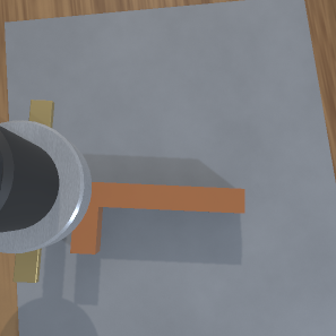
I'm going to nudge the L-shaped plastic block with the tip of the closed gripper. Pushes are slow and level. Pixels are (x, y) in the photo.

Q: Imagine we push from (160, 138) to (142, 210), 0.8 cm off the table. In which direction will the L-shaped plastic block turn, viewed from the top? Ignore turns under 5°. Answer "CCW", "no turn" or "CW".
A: no turn
